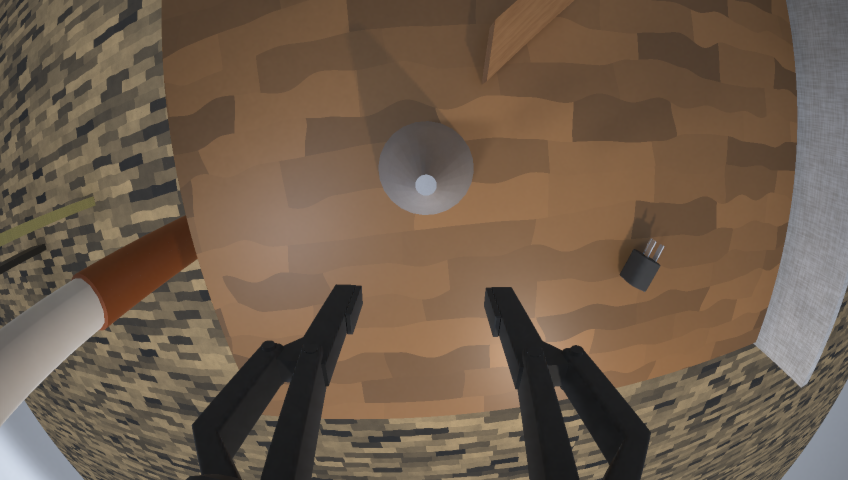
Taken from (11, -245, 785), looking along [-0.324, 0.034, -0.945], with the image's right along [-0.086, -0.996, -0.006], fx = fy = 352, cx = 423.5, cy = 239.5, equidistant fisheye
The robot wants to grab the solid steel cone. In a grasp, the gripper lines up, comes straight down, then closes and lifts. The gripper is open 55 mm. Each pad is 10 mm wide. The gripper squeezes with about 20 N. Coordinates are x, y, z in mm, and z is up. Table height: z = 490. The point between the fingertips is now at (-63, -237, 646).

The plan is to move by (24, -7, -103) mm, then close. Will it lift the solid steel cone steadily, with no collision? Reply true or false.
false
